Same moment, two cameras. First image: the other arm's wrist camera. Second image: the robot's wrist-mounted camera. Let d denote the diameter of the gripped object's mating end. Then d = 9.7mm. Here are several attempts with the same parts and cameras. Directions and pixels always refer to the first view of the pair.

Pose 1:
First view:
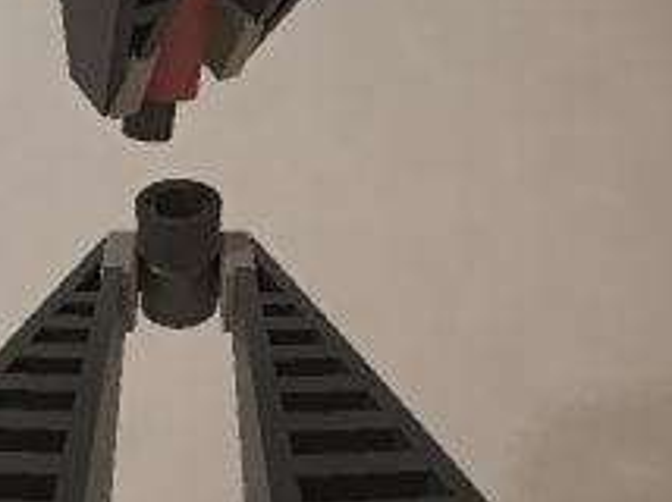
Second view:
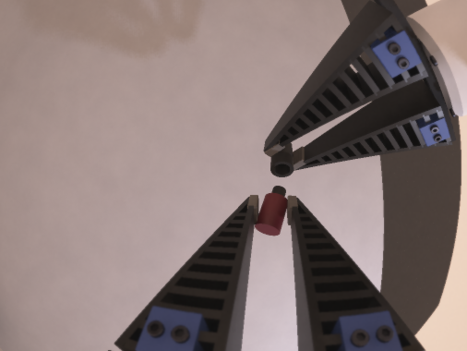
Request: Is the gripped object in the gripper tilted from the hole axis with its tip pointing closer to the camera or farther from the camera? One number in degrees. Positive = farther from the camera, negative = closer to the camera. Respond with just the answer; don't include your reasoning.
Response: -11.9
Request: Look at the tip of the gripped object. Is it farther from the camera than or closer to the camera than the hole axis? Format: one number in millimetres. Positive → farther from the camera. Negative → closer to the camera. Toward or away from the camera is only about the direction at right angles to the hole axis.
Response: 9.2
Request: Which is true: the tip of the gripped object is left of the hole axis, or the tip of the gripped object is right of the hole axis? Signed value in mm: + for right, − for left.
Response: -5.9
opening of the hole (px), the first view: (178, 201)
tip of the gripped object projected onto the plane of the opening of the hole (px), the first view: (147, 176)

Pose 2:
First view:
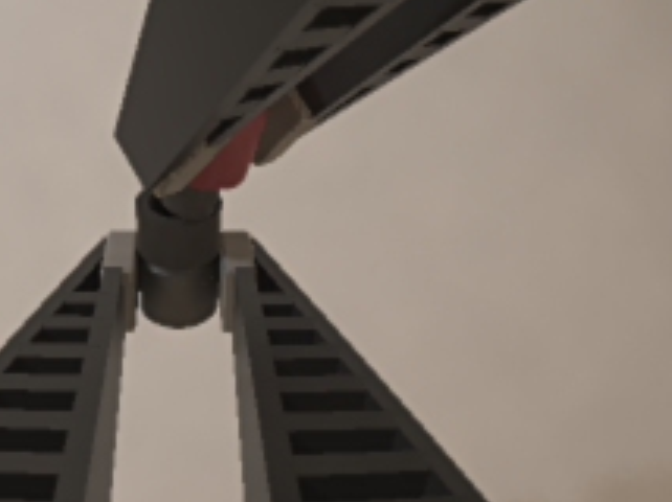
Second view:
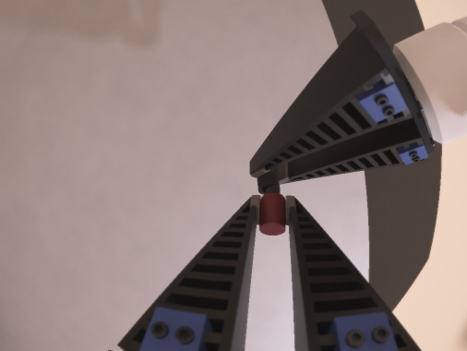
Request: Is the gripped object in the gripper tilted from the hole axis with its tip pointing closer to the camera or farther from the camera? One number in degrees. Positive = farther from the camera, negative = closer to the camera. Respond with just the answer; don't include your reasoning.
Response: 2.4
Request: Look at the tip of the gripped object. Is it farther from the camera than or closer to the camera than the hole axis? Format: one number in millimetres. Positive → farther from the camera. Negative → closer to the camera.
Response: -5.6
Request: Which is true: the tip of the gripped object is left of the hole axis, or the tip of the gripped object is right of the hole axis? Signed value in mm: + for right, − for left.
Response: 1.6
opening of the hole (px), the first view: (178, 201)
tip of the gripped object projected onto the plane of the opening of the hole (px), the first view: (187, 217)

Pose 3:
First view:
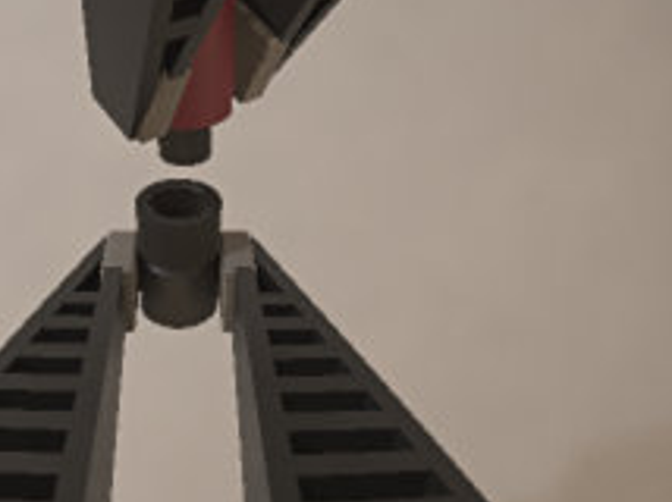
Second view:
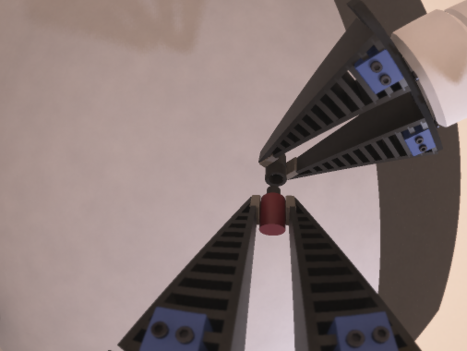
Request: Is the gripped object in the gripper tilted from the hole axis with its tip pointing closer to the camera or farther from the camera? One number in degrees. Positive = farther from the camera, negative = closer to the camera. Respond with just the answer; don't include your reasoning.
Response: -1.9
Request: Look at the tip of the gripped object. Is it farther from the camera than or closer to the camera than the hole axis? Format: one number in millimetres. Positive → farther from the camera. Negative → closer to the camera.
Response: 1.1
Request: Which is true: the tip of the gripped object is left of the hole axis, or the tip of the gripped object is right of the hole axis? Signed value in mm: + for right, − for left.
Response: 1.1
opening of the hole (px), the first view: (178, 201)
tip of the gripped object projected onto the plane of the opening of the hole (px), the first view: (184, 197)

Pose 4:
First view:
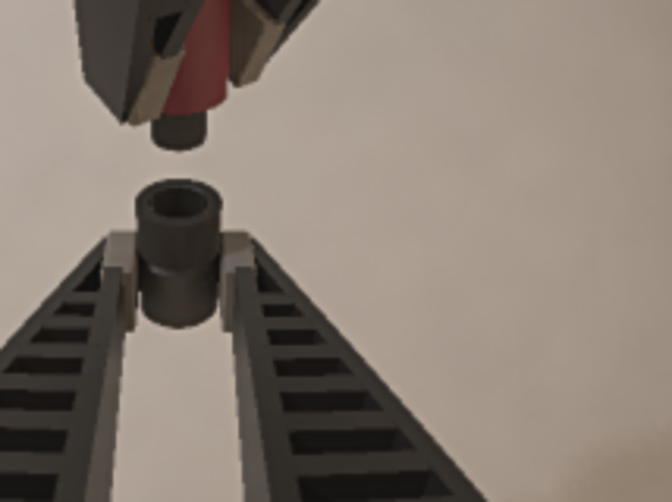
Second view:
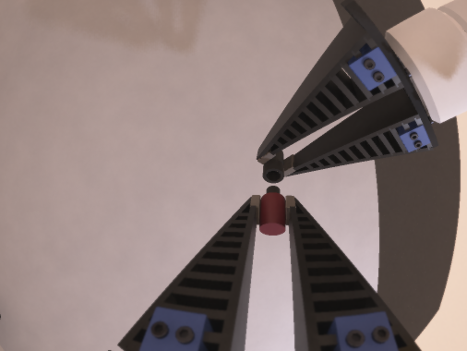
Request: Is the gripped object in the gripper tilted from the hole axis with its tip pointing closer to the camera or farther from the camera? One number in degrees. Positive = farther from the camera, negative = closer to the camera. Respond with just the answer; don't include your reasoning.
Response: 0.0
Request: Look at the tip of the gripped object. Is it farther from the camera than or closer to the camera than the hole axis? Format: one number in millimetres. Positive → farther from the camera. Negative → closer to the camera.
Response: 0.0
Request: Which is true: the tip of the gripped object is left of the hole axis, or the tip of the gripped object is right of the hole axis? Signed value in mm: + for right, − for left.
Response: 0.0
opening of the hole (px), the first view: (178, 201)
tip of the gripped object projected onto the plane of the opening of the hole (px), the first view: (178, 201)

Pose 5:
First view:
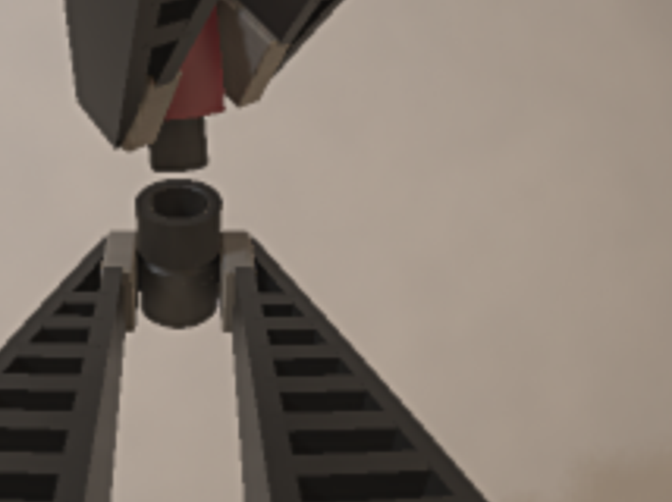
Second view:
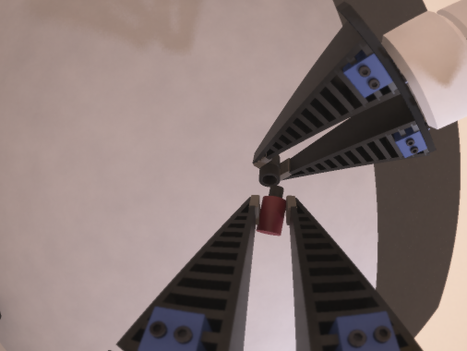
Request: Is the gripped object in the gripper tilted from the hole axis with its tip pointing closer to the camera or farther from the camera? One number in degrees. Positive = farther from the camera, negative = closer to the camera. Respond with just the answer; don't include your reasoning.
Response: -21.0
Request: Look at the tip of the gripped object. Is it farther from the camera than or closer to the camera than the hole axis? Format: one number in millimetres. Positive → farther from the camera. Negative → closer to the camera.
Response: -8.8
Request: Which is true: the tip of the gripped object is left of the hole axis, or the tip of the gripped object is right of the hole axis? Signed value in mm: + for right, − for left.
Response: 0.2
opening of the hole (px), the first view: (178, 201)
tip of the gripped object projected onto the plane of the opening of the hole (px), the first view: (179, 228)

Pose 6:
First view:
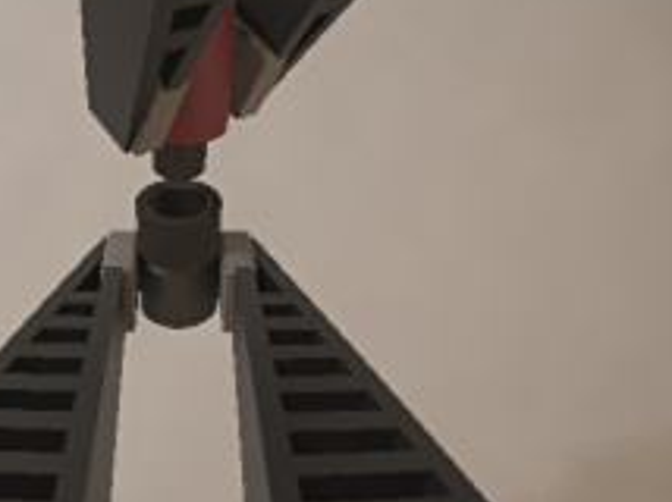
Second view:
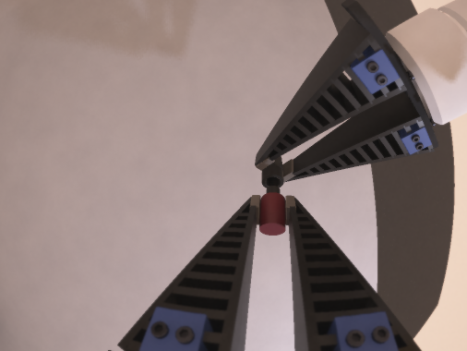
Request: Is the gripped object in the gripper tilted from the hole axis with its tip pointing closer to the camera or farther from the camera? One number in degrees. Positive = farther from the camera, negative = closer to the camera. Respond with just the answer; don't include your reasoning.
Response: -1.9
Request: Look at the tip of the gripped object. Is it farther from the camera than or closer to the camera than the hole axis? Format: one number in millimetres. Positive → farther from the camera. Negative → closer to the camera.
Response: -0.1
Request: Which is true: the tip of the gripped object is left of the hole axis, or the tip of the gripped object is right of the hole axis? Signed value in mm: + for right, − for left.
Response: 0.0
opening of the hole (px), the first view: (178, 201)
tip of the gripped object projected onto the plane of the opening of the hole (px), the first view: (178, 201)
